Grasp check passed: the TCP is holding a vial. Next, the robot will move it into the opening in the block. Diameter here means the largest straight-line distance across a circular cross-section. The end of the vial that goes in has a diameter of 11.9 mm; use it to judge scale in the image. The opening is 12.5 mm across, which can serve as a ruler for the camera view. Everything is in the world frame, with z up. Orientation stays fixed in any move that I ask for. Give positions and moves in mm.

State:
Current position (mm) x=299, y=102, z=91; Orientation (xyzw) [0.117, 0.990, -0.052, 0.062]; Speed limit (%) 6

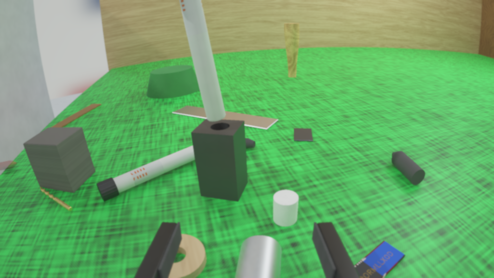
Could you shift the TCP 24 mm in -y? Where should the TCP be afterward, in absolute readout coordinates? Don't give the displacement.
x=299, y=78, z=91
